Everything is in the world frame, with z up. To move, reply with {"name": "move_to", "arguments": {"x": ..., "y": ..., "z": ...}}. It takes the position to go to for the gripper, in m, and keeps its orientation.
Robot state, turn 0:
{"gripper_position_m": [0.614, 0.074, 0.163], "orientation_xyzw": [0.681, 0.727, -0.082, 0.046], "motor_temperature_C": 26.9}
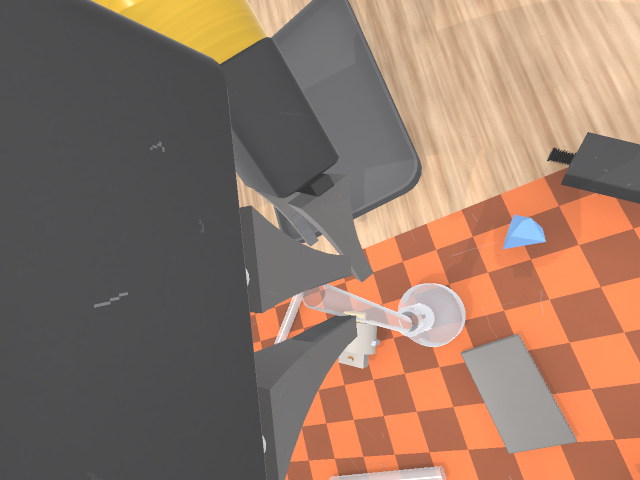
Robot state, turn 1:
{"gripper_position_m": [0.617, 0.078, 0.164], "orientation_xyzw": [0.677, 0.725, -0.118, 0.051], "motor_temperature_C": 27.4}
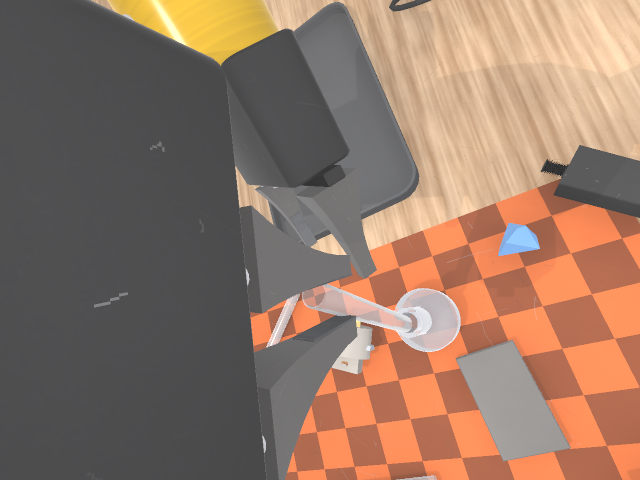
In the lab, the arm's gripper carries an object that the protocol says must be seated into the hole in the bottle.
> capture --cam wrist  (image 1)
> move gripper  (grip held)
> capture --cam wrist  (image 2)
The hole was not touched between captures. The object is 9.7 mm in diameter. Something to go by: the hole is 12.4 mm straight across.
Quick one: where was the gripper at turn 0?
[0.614, 0.074, 0.163]
